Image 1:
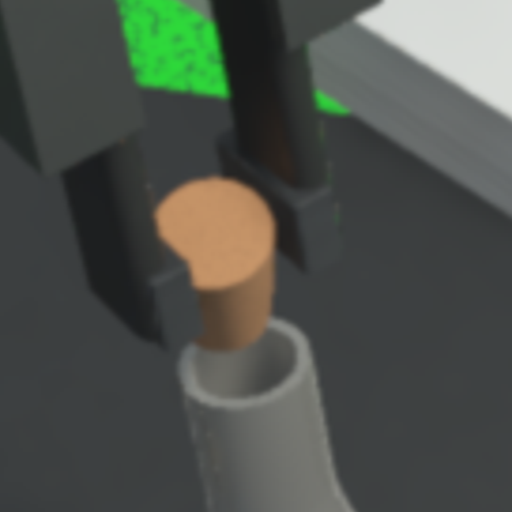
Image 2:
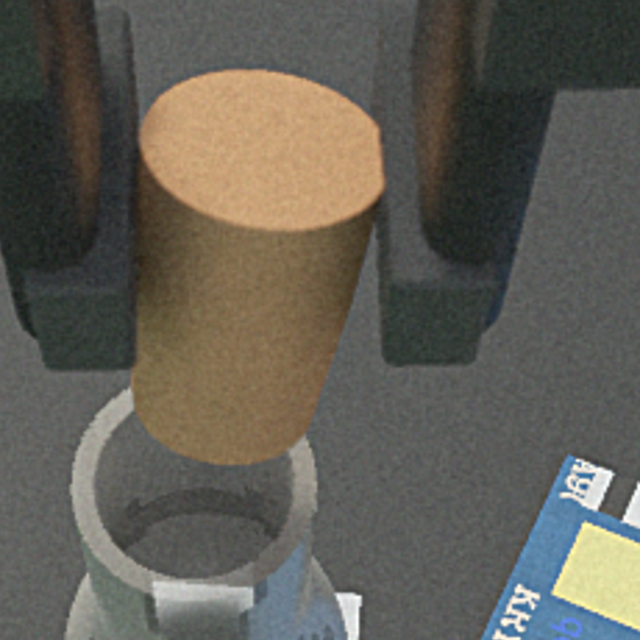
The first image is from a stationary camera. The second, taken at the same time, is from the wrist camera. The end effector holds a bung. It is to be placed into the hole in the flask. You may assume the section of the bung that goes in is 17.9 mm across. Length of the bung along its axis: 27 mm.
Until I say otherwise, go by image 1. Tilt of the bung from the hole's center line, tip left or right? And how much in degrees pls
Left, 2 deg

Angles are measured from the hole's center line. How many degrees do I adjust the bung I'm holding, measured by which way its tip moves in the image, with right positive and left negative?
2°

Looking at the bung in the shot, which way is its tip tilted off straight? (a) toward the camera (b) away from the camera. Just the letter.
b

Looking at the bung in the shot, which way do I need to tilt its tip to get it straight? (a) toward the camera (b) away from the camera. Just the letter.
a

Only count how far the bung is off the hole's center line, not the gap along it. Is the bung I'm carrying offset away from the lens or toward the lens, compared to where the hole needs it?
It's offset toward the lens.

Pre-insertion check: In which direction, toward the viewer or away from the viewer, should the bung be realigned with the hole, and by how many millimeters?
Away from the viewer, 3.1 mm
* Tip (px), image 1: (222, 309)
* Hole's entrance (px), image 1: (244, 361)
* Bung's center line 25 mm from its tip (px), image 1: (213, 239)
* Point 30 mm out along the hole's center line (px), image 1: (215, 225)
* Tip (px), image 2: (222, 397)
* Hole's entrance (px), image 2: (193, 483)
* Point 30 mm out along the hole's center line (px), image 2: (184, 349)
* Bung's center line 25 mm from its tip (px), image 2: (261, 169)
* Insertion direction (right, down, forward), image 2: [0.02, 0.40, 0.92]
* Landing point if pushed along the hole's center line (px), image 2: (224, 460)
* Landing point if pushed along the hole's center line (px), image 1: (237, 376)

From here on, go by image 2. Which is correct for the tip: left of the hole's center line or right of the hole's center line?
Right

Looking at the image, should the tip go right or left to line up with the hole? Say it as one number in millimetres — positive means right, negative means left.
-2.9

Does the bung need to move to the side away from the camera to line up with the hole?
No

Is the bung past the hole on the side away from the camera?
Yes
